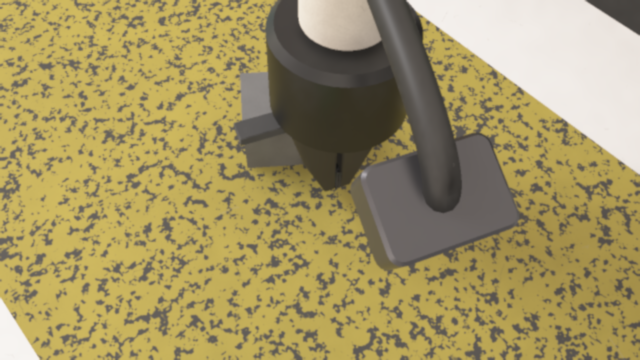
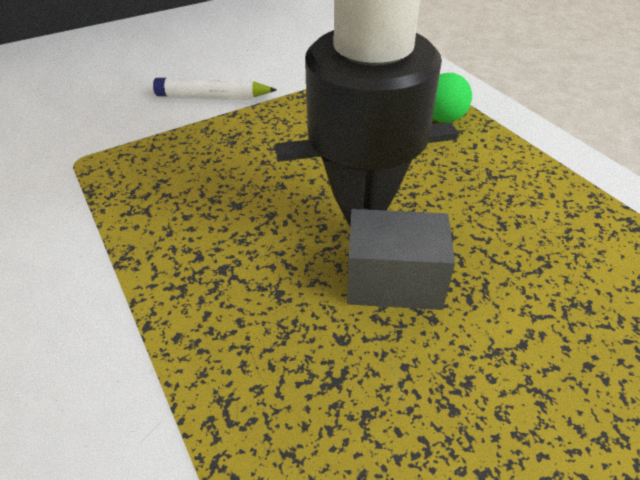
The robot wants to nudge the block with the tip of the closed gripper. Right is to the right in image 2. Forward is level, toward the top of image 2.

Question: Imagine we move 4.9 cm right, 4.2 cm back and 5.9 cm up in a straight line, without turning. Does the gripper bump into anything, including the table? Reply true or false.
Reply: true
